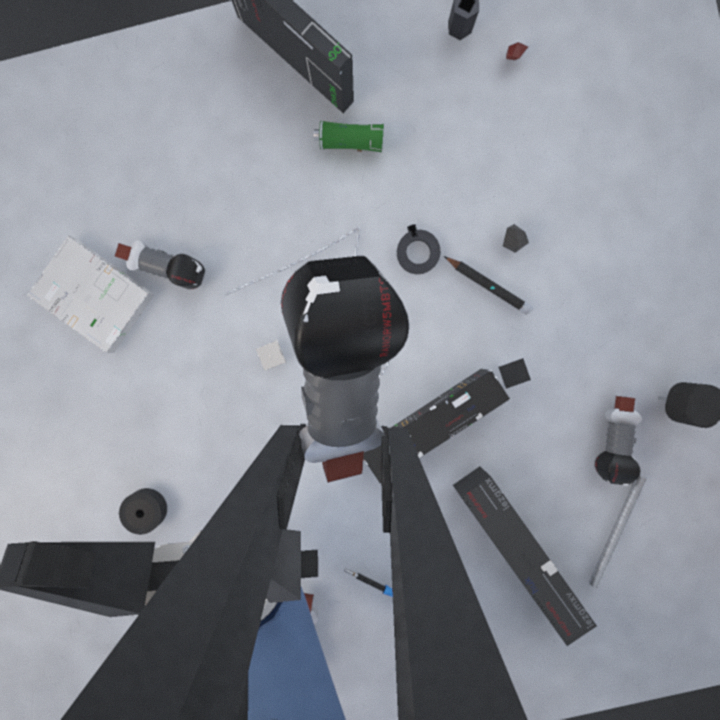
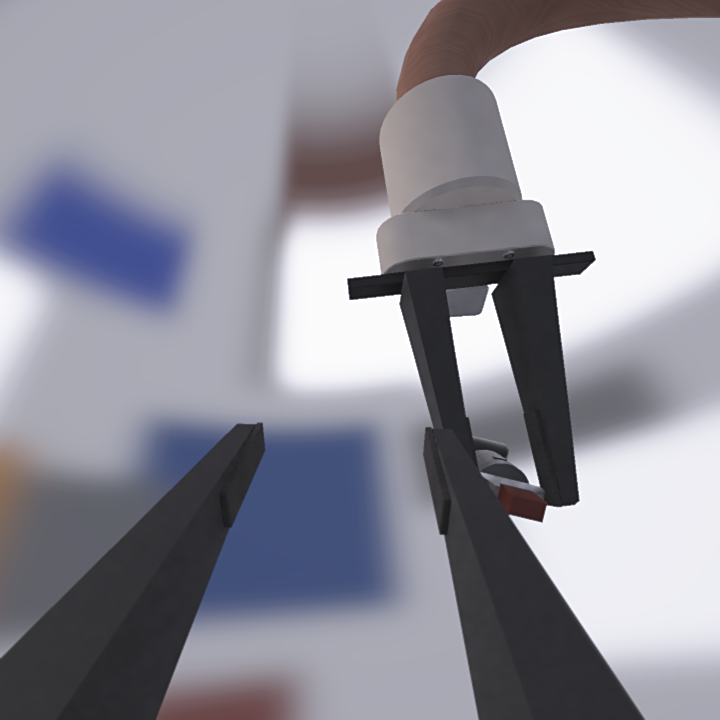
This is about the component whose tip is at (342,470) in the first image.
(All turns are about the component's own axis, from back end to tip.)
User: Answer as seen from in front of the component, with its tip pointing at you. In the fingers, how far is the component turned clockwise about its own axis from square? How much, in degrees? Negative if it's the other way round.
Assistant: 20
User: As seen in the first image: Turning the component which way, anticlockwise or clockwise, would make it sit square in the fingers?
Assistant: Clockwise
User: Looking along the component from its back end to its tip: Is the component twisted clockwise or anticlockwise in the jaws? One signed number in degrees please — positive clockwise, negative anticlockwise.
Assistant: -20
